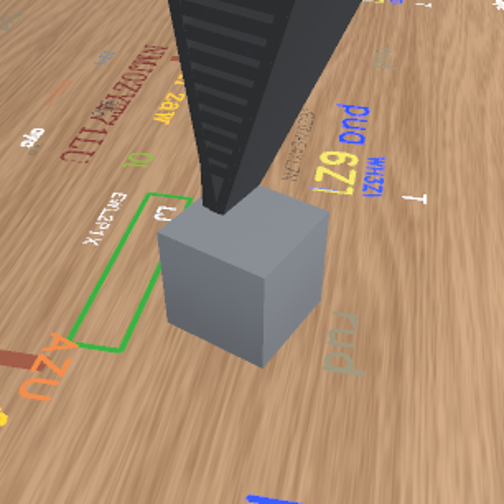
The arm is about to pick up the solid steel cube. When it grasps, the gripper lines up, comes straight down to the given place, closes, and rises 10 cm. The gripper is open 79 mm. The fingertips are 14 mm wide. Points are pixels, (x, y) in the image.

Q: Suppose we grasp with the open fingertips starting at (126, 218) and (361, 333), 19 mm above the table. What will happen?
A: It's held firmly, and lifts cleanly.
